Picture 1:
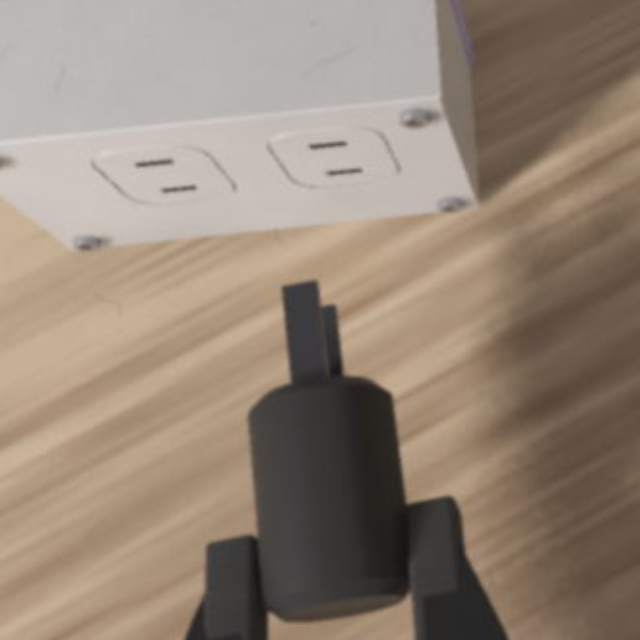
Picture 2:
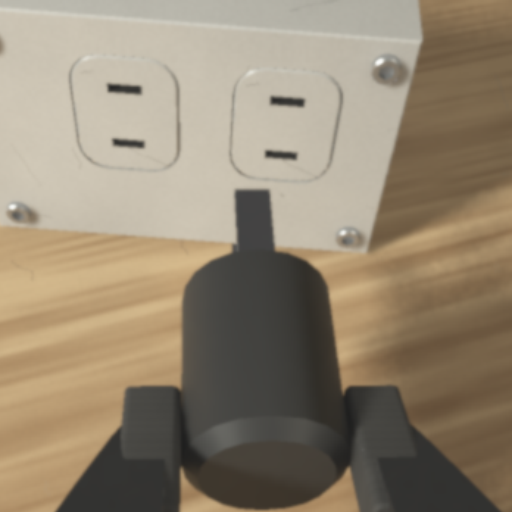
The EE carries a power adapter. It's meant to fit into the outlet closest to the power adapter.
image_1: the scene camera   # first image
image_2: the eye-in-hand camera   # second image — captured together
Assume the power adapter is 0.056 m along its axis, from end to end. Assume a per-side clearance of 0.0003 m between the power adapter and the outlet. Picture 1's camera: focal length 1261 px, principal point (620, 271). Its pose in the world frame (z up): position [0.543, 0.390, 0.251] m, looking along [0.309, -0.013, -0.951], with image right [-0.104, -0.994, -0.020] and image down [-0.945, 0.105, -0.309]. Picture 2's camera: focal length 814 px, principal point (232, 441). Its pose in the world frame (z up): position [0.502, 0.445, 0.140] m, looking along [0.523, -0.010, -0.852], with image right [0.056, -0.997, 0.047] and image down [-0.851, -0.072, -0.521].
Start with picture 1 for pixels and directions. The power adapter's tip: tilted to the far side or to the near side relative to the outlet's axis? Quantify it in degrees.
far side, 4 degrees
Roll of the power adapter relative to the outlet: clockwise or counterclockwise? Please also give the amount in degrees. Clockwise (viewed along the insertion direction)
counterclockwise, 1 degree
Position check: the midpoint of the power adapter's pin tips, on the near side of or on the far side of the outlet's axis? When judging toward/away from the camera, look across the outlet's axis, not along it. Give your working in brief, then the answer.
Picture 1: tip at (309, 295), outlet at (336, 158)
Picture 2: tip at (250, 219), outlet at (284, 129)
Let g be the gap along the axis, d the offset away from picture 1's camera, and s the offset to the right in picture 1
s ≈ -5.6 mm
In picture 1 it looks 24.5 mm out along the axis: 0.91 g + 0.41 d + 0.01 s = 24.5
In picture 2 it looks 15.6 mm out along the axis: 0.61 g + 0.76 d + 0.23 s = 15.6
Solving: g = 26.6 mm, d = 0.9 mm
Answer: far side
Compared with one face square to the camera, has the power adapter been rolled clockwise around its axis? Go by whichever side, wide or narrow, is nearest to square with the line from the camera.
no
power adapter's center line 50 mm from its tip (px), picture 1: (339, 571)
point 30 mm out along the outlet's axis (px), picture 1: (342, 311)
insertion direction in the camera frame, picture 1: [-0.10, -0.95, 0.31]
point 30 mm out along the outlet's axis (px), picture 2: (280, 236)
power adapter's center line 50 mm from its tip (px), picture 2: (264, 442)
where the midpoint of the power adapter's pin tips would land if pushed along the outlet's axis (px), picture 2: (255, 126)
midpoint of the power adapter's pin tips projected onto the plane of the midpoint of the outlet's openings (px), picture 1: (305, 161)
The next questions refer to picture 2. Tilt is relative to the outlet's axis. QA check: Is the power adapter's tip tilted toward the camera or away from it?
The tip is tilted 3° away from the camera.
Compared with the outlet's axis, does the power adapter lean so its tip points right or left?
left
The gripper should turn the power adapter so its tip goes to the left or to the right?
So the tip goes to the right.
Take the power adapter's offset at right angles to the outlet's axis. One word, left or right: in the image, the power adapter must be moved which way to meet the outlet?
right
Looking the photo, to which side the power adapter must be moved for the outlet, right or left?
Right
